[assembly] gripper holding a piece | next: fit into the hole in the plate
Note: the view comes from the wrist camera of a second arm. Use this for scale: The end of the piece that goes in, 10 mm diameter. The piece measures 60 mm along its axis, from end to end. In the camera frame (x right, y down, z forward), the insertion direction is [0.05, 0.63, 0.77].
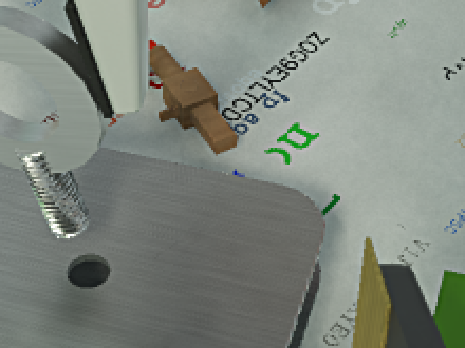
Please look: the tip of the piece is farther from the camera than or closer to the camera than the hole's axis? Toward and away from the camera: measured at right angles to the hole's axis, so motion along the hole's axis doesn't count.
farther

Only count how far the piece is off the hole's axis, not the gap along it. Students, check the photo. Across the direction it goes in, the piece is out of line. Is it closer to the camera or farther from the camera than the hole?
Farther

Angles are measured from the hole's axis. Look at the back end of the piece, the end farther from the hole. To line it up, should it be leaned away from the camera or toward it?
Toward it
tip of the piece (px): [70, 223]
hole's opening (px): [88, 271]
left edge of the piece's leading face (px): [50, 229]
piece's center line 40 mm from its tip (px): [14, 92]
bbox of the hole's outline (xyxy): [66, 254, 110, 288]
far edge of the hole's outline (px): [86, 254]
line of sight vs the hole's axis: 39.5 degrees
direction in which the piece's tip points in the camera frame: [0.24, 0.66, 0.71]
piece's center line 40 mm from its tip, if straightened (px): [49, 95]
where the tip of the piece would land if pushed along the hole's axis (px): [75, 251]
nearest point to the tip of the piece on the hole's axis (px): [84, 243]
